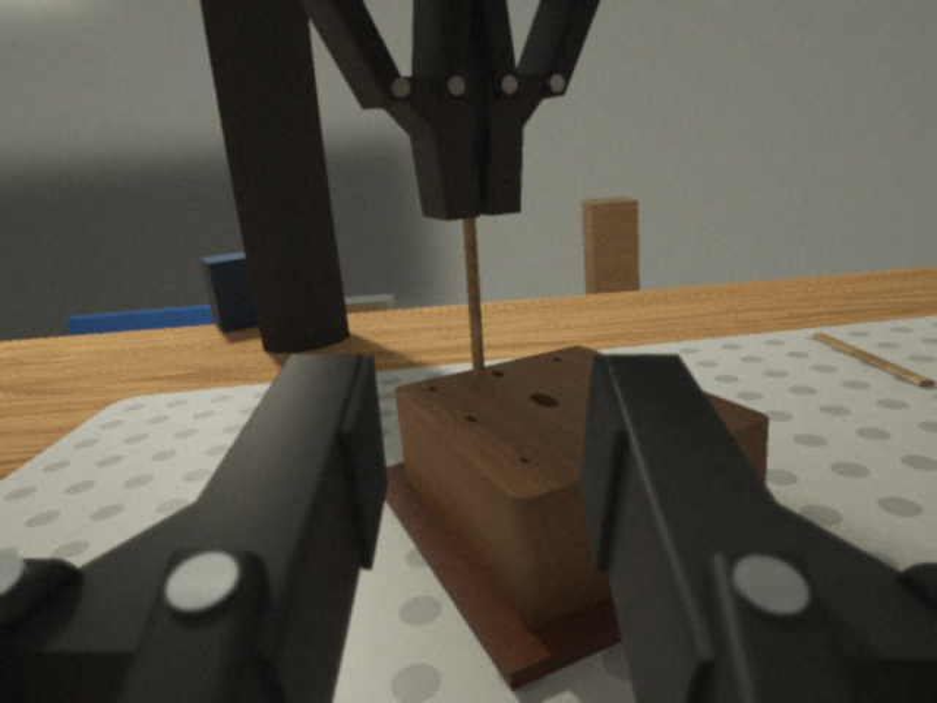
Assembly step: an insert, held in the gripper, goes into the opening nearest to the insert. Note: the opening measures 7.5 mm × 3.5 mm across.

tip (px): (479, 377)
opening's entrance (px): (497, 373)
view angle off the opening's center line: 71 degrees
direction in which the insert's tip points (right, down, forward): [0.07, 0.95, 0.31]
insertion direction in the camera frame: [0.09, 0.96, 0.28]

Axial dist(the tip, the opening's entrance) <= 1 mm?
yes
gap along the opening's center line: 0.3 mm
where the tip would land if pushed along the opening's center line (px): (479, 377)
